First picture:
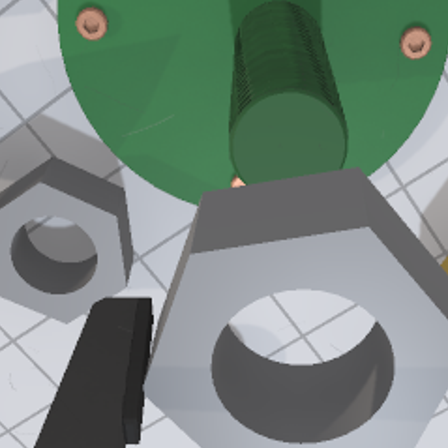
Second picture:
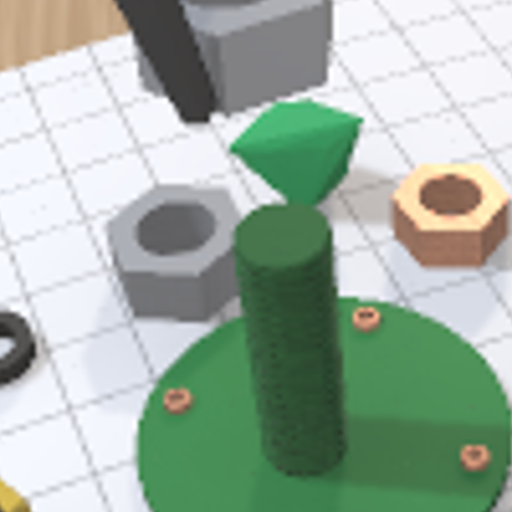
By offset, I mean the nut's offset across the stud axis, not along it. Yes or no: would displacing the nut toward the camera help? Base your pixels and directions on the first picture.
Yes

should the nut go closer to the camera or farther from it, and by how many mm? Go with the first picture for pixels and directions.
closer to the camera, 4 mm

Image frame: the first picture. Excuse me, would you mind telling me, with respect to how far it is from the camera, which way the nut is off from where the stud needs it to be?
Too far from the camera

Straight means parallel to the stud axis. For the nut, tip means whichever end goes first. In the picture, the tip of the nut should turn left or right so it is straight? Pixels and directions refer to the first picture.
left
